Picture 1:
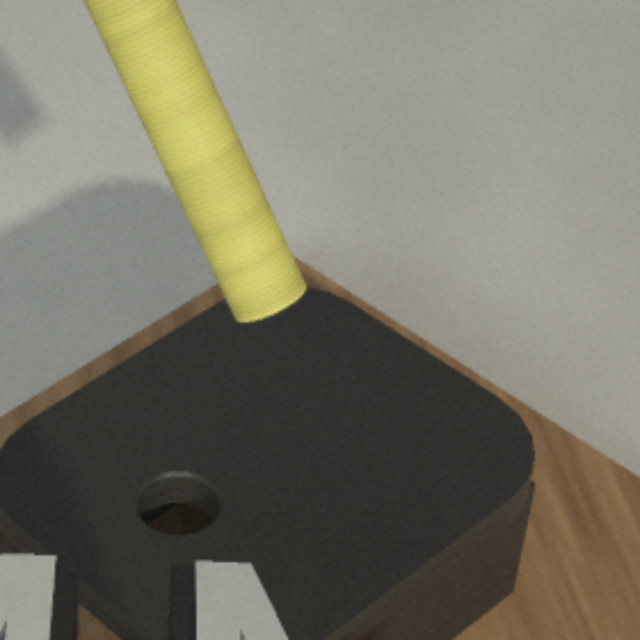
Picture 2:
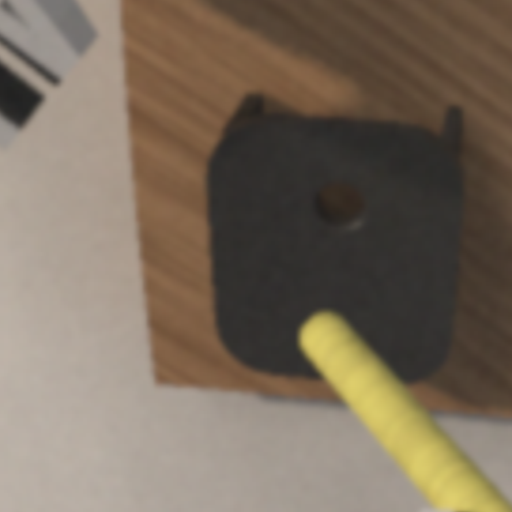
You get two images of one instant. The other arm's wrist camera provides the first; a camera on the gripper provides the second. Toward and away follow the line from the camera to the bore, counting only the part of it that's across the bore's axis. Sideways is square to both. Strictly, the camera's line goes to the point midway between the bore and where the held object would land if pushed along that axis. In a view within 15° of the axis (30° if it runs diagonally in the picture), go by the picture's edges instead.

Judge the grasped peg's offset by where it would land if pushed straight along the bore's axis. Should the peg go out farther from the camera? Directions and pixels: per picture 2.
No
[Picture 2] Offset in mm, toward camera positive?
-12.5 mm
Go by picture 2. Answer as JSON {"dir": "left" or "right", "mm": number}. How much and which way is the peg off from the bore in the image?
{"dir": "right", "mm": 4.2}
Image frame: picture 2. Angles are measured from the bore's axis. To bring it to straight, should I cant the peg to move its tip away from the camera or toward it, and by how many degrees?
Tip toward the camera, 14°
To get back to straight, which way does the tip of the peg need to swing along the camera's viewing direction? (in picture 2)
Toward the camera
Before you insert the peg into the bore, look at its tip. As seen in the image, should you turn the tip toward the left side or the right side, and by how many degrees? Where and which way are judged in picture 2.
The right side, 30 degrees
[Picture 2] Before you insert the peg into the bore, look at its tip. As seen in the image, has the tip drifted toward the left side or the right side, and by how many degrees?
The left side, 30 degrees
